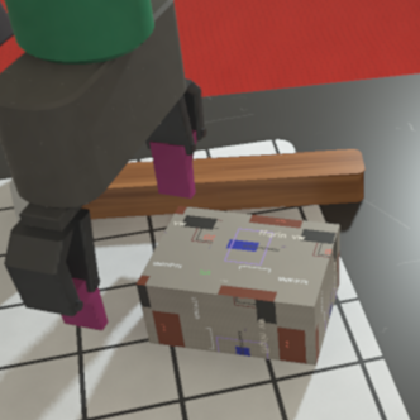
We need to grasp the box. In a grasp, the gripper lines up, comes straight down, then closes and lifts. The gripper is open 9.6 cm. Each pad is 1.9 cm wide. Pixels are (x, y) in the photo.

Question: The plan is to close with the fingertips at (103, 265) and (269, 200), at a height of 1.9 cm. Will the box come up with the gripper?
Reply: No.
